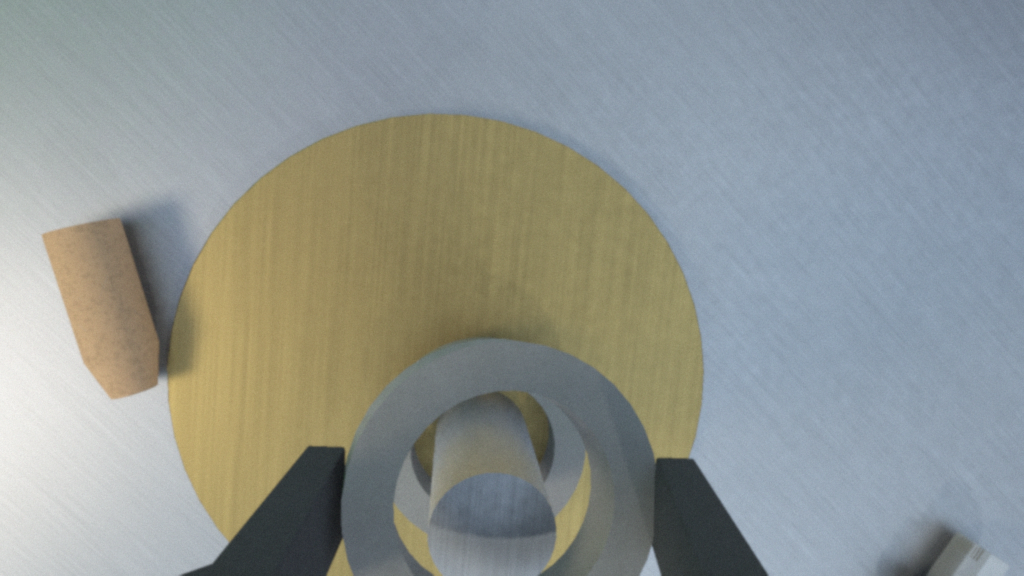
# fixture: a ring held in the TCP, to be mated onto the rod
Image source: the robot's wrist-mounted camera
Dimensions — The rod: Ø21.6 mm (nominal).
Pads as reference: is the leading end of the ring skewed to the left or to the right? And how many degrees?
Left, 13°
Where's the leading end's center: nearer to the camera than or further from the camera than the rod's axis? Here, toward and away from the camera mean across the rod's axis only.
Nearer
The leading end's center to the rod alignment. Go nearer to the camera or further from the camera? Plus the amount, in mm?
Further, 10.4 mm
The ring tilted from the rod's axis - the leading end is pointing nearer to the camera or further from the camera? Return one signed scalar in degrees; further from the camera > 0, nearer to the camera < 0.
8
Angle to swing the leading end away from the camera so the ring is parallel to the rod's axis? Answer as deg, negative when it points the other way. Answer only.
-8
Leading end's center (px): (493, 485)
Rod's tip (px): (492, 534)
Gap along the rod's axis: 4.9 mm
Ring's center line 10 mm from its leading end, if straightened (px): (496, 512)
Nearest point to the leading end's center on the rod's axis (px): (493, 548)
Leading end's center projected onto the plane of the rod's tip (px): (491, 474)
